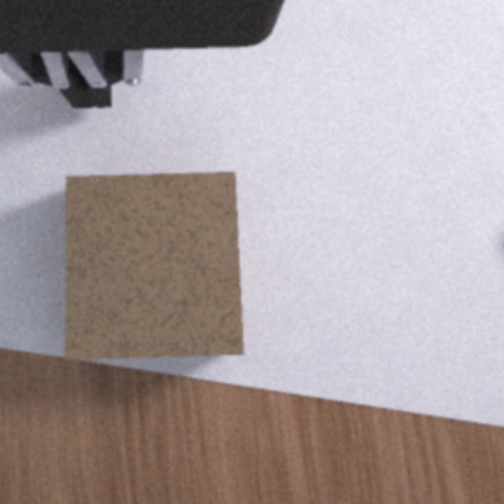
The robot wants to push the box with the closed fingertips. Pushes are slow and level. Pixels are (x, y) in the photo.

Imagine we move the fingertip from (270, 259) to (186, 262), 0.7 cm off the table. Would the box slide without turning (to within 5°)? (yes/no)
yes
